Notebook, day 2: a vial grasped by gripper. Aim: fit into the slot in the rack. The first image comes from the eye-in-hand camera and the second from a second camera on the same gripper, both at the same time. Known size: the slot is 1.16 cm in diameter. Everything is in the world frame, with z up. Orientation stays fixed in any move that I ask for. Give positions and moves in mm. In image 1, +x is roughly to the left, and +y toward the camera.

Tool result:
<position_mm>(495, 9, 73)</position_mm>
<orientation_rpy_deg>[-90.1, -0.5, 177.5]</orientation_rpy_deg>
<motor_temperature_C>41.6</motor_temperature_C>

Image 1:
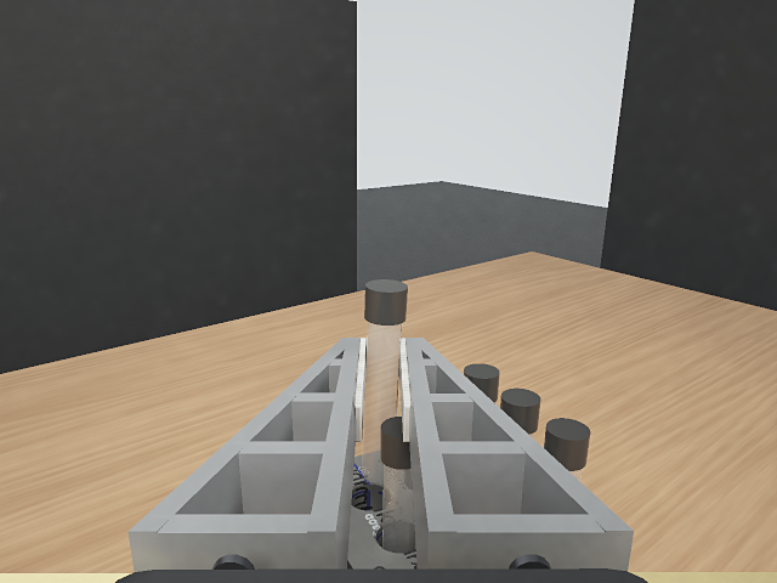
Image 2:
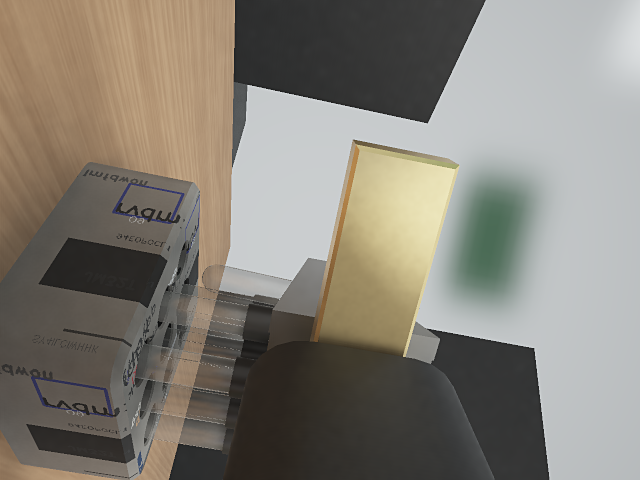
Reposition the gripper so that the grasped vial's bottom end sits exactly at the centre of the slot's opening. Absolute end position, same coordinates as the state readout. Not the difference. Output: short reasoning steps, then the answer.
Now at (495, 9, 73)
Move by (2, -3, -7)
x: 495 + 2 = 497
y: 9 - 3 = 6
z: 73 - 7 = 66
=> (497, 6, 66)
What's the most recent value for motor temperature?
41.6 C
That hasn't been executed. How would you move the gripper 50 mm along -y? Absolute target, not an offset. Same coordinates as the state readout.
(495, -41, 73)
